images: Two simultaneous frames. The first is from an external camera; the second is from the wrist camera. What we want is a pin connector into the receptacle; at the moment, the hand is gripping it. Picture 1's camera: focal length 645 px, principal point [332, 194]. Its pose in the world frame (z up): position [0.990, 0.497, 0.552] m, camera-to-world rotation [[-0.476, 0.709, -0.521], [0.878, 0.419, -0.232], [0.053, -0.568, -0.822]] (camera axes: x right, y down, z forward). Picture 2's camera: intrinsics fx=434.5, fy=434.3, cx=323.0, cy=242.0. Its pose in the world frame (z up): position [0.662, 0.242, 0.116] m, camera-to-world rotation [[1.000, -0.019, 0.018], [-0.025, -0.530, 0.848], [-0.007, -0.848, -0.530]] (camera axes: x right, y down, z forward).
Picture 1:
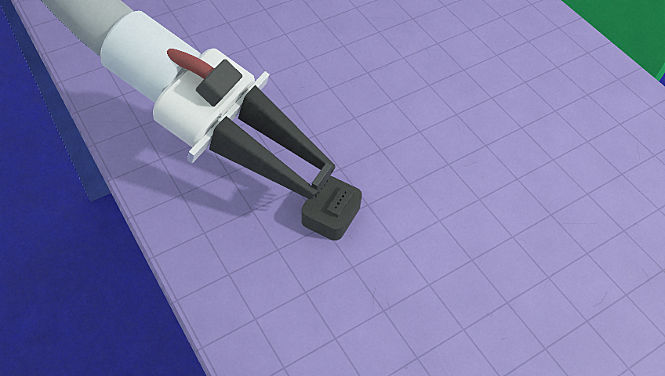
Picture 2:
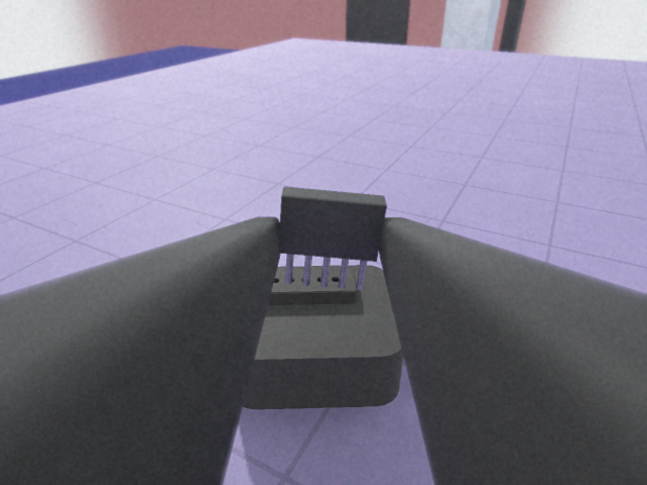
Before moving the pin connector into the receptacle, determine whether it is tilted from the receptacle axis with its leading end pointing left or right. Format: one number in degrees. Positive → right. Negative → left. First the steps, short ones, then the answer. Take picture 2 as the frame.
Leading end at [323, 285]
20 mm back along its center line: [331, 223]
If it were straight, that would be at [323, 224]
The difference has a component of 7.7 px right
At about 3.81 px/mm, that's 7.7 / 3.81 = 2.0 mm
Its back end leans asin(2.0 / 20) = 6° that way, so its leading end points left
Final answer: -6
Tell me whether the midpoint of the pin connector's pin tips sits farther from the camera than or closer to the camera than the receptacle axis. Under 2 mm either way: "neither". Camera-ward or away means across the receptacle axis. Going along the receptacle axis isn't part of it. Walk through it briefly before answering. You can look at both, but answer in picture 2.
Picture 2: leading end at [323, 285], receptacle at [305, 279]
Picture 1: leading end at [321, 188], receptacle at [340, 199]
Let g be the gap along the axis, d the offset away from picture 2's camera, and s the offset to the right in picture 2
s ≈ 5.6 mm
In picture 2 it looks -1.8 mm out along the axis: 0.8 g + 0.6 d - 0.01 s = -1.8
In picture 1 it looks -19.6 mm across the axis (right is positive): 0.93 d - 0.38 s = -19.6
Solving: g = 11.9 mm, d = -18.8 mm
Final answer: closer
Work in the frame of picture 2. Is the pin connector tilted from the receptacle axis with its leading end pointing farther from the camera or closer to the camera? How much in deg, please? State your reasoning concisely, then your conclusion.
If it were straight, the pin connector would be seen about 52° from end-on
It's seen about 54° from end-on
Its back end leans 54 - 52 = 2° farther from the camera, so its leading end points closer to the camera
Final answer: 2 deg closer
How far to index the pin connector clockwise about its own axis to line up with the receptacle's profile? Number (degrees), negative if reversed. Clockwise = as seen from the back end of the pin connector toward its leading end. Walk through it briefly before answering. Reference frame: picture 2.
Across its leading end, its midline runs from [285, 282] to [362, 288]
Matched to the receptacle, that would run from [285, 283] to [362, 287]
So it's rolled about 2° clockwise
Final answer: -2
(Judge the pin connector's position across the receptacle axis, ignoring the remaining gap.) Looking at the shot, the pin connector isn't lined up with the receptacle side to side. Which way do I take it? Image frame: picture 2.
Left
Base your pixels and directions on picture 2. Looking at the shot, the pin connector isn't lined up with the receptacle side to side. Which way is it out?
Right
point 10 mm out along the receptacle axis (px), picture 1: [341, 193]
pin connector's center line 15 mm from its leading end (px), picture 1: [321, 181]
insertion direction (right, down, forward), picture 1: [-0.05, 0.57, 0.82]
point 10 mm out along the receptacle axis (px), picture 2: [304, 255]
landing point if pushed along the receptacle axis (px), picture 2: [324, 317]
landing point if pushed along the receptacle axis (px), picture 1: [320, 195]
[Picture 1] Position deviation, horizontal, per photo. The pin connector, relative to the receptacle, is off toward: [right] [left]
Left
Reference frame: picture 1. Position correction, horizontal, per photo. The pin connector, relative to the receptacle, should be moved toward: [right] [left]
Right
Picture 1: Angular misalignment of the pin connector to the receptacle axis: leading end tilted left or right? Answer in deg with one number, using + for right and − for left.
1
